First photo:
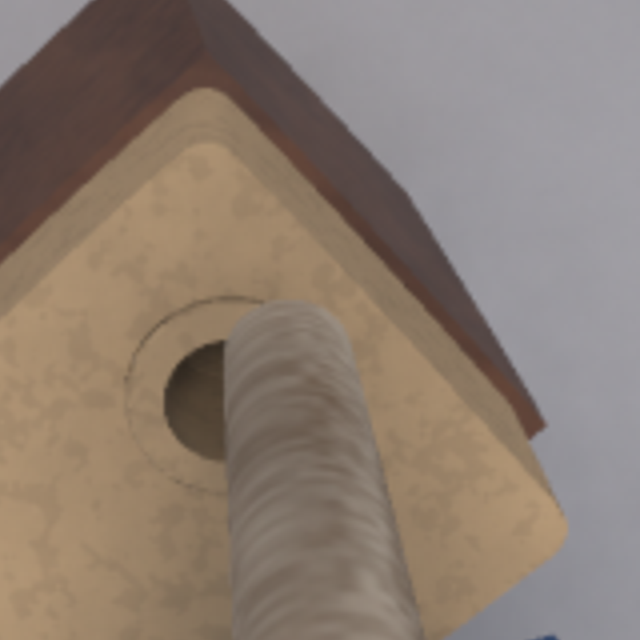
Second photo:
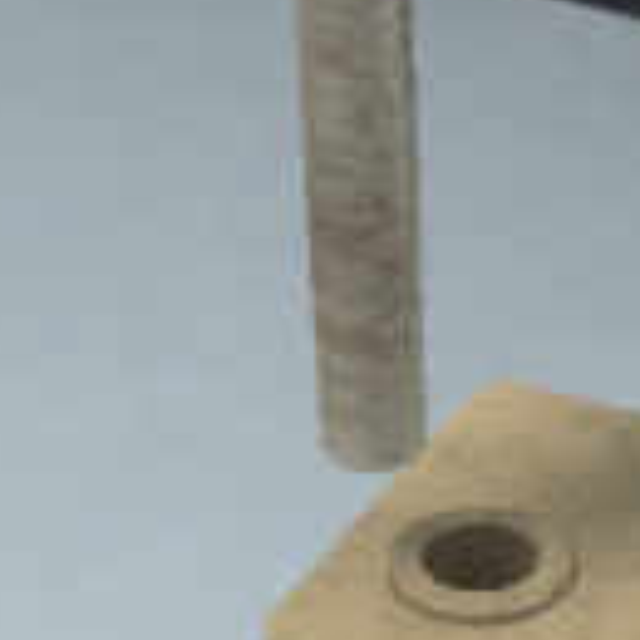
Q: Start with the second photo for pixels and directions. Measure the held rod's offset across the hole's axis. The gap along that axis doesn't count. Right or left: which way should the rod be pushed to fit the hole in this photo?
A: It should be pushed to the right.
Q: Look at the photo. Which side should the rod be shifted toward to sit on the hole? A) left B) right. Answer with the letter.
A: B
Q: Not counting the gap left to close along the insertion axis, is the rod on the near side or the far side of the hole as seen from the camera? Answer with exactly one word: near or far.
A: far
